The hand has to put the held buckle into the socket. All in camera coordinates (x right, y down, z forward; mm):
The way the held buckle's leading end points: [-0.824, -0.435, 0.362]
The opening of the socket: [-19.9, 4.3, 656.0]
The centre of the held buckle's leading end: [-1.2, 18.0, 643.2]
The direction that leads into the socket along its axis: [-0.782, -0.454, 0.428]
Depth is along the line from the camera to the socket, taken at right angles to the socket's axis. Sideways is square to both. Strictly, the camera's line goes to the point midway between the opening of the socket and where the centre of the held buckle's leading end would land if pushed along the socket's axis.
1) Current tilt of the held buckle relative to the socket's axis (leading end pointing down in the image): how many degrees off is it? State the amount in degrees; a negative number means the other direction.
+2
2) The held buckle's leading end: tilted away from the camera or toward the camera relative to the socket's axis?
Toward
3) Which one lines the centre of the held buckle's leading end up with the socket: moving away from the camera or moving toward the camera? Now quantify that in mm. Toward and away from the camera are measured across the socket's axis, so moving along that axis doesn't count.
Away, 2 mm
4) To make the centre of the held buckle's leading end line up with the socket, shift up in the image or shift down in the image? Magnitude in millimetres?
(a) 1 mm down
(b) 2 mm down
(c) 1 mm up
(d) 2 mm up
d
